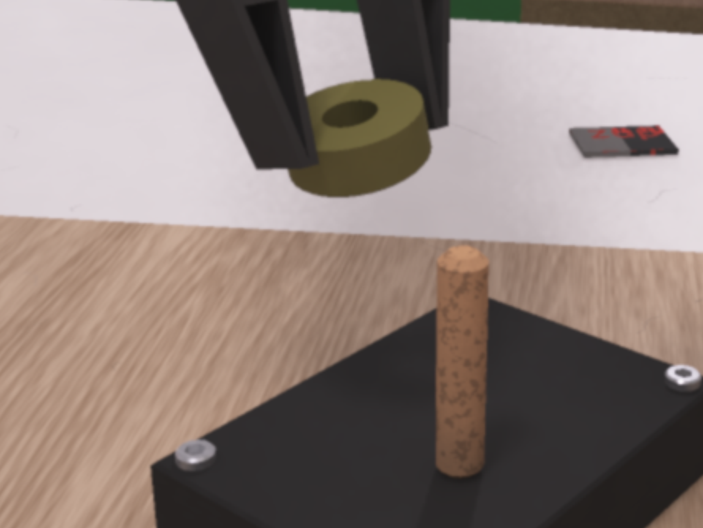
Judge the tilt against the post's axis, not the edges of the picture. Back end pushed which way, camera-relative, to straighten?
Away from the camera.

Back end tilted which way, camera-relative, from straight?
Toward the camera.

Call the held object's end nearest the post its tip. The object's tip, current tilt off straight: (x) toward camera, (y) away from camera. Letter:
y

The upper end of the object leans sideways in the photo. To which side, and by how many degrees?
Left, 10°

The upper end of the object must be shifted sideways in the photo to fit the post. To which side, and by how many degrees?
Right, 10°

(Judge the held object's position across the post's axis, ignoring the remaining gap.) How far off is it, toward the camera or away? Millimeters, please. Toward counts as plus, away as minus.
-17.8 mm

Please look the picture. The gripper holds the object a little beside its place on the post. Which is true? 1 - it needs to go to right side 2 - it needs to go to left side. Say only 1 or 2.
1

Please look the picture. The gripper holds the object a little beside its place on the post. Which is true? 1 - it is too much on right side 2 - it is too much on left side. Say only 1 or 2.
2

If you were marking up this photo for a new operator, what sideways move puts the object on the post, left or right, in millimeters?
Right, 16.7 mm
